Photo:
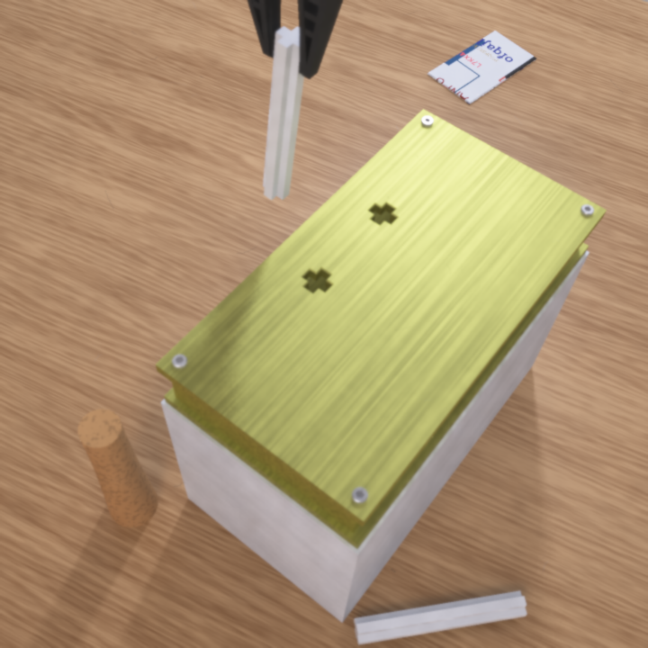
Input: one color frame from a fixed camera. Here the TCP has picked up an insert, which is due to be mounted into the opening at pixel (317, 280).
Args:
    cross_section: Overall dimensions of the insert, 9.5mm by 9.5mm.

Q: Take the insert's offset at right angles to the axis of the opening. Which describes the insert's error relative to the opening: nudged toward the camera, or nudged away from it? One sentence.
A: It's nudged away from the camera.

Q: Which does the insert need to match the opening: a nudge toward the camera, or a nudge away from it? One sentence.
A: It needs a nudge toward the camera.

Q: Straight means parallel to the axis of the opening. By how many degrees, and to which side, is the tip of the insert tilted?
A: 5° to the left

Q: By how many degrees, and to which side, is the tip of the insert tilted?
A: 5° to the left

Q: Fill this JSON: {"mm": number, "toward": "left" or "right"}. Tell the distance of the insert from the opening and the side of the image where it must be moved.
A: {"mm": 15.0, "toward": "right"}

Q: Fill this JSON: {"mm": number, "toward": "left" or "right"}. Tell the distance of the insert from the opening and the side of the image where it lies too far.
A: {"mm": 15.0, "toward": "left"}

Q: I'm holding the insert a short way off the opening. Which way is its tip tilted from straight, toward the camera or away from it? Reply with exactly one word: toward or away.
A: away

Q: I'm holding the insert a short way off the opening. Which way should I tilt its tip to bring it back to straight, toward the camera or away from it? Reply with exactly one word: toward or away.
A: toward

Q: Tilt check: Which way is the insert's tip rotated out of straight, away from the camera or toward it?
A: The tip is rotated 2° away from the camera.
